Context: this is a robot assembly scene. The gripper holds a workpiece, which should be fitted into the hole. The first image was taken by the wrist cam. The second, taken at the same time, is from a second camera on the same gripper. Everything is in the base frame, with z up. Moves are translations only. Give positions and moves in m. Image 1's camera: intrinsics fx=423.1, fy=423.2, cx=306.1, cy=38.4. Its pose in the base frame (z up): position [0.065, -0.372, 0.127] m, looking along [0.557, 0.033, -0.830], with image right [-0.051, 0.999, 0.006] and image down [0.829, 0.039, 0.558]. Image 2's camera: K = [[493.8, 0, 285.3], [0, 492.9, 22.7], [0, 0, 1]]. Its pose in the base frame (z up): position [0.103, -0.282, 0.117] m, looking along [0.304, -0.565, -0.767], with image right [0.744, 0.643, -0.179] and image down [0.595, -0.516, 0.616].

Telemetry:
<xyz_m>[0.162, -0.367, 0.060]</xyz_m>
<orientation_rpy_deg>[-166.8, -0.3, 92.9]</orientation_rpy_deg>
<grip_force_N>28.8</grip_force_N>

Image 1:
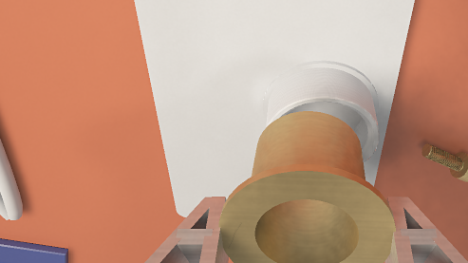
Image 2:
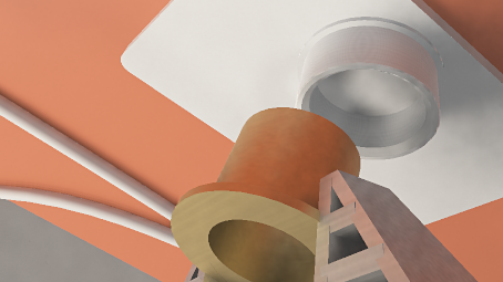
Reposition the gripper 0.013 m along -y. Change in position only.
[0.000, -0.013, 0.000]
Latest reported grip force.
28.8 N
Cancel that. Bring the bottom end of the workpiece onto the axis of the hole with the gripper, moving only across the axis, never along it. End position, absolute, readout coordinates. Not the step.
[0.178, -0.361, 0.060]
